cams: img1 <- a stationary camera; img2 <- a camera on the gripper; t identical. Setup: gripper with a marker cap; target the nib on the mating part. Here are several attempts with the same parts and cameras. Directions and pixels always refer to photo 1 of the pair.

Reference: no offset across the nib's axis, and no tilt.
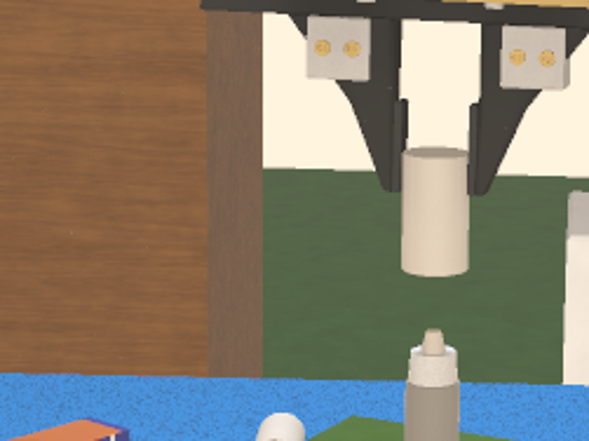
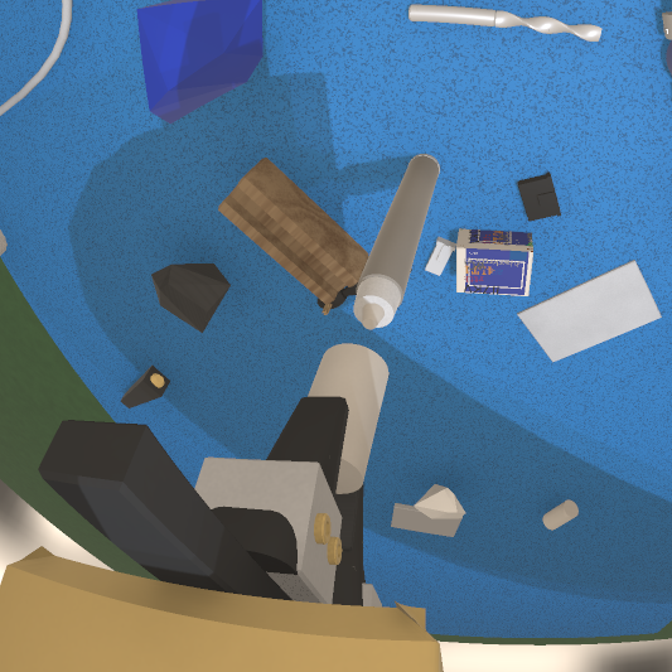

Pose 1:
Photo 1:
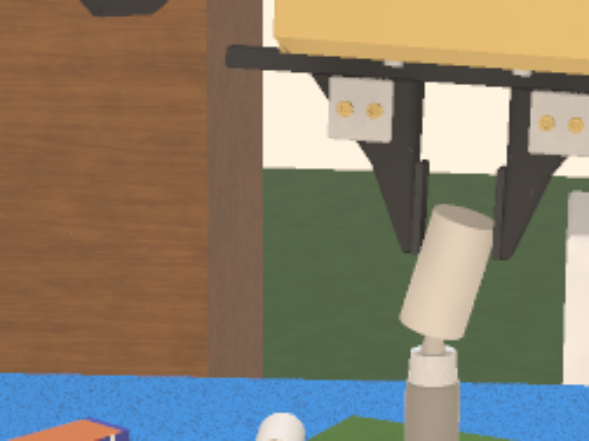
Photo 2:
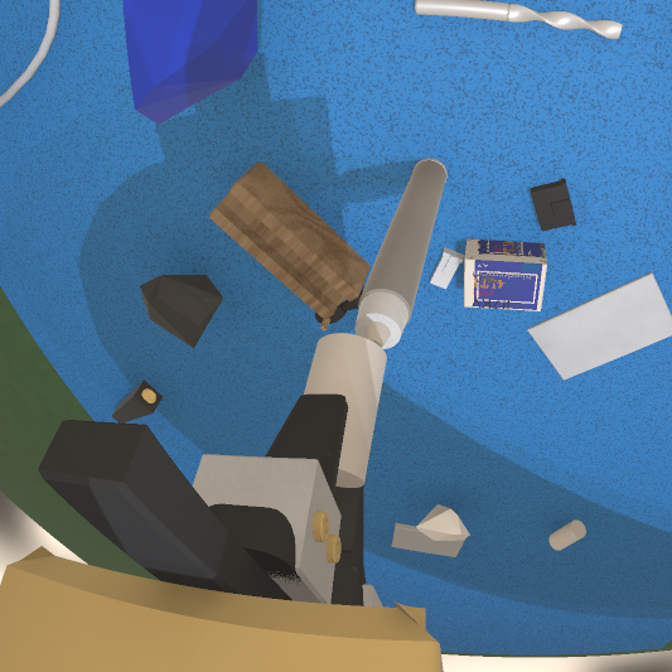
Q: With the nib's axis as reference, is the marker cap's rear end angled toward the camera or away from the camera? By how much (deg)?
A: Toward, 4°
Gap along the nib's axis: 2.6 mm

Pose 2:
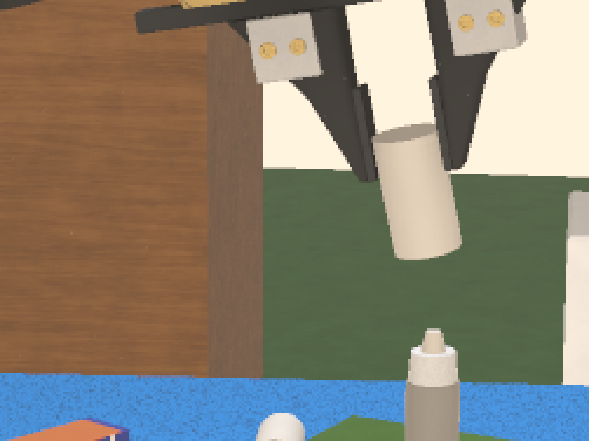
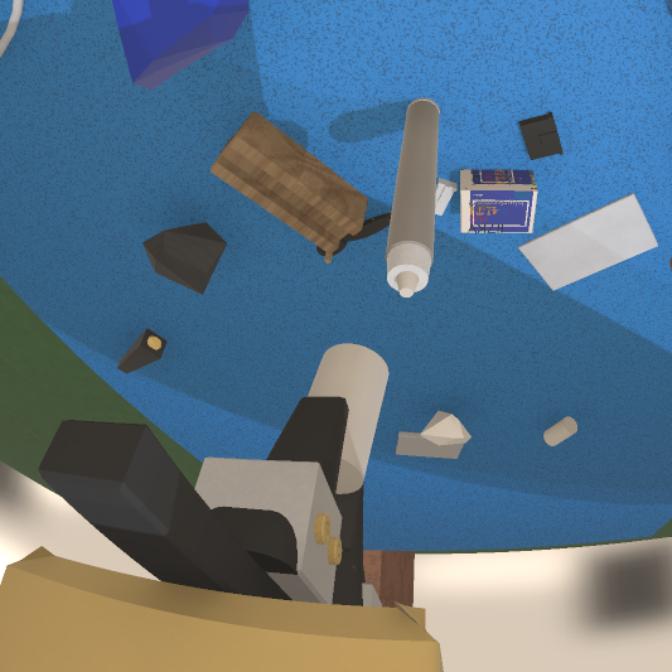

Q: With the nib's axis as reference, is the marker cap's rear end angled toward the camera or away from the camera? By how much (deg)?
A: Toward, 3°
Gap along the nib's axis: 26.4 mm

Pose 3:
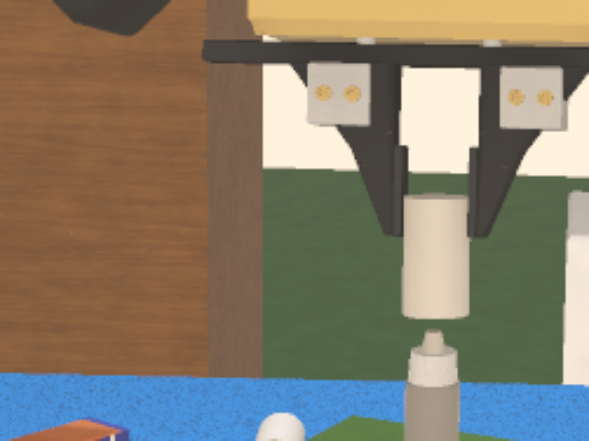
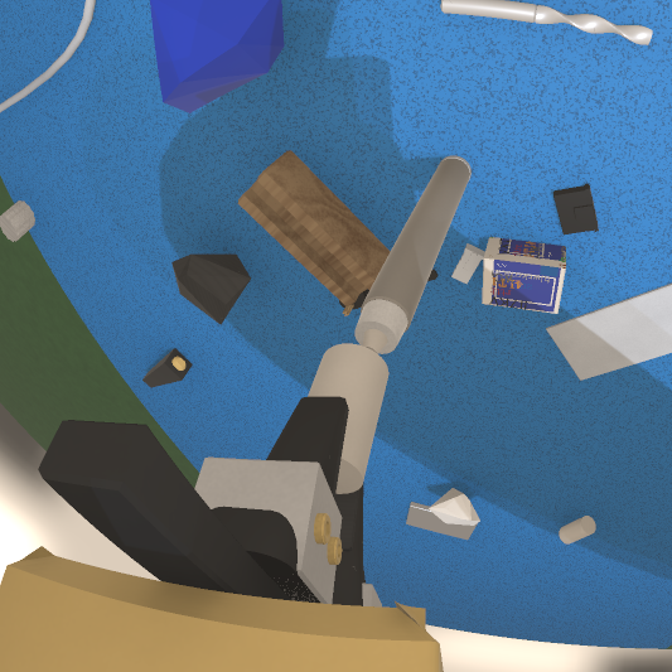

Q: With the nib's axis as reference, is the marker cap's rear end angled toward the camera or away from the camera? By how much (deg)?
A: Away, 7°
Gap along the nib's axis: 5.4 mm

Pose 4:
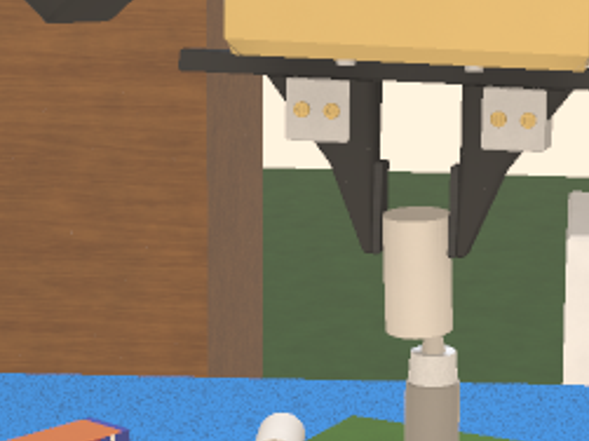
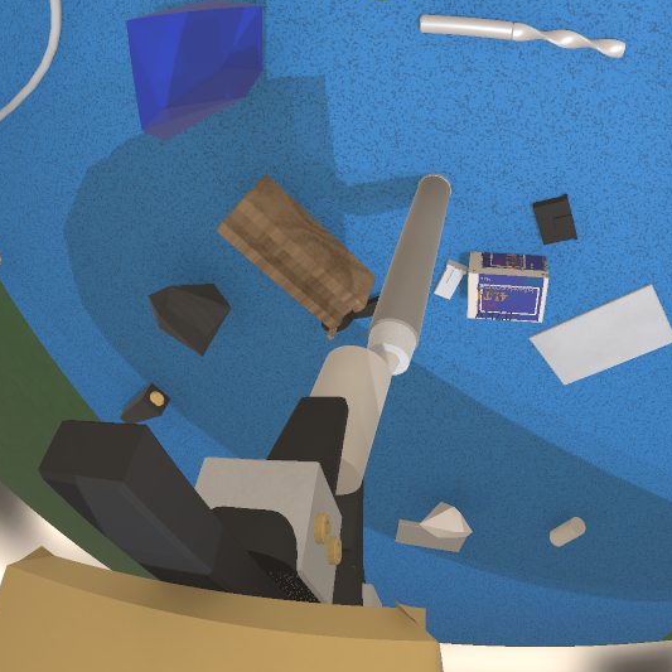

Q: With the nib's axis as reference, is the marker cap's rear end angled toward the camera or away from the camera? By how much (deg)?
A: Toward, 1°
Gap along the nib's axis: 1.9 mm

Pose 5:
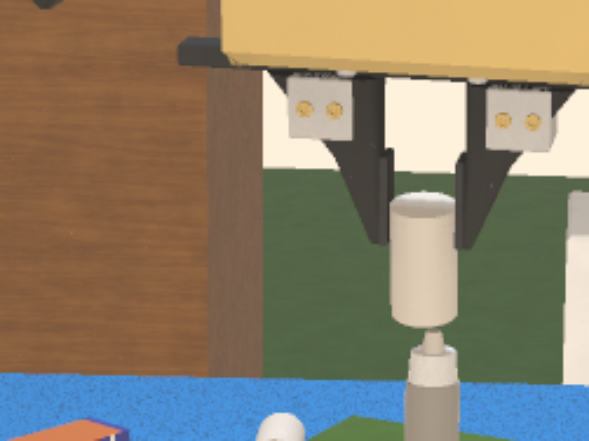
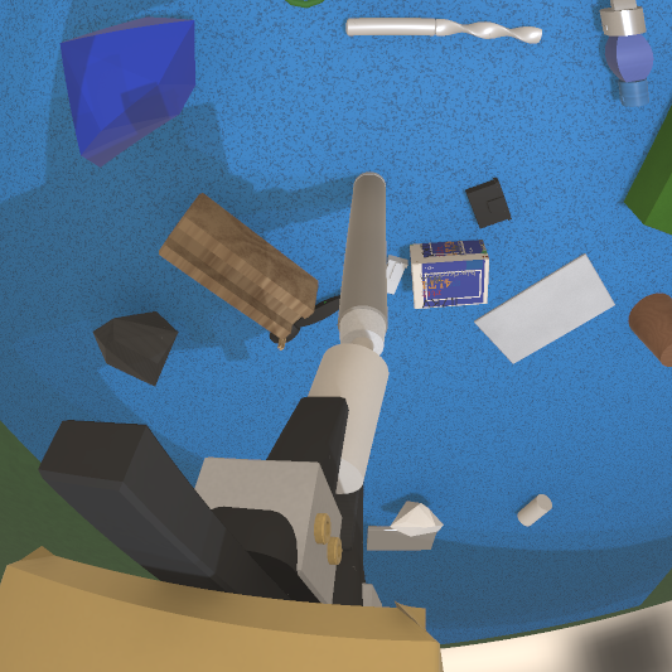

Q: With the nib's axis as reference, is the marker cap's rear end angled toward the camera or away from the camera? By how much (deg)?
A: Toward, 12°
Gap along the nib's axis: 5.4 mm
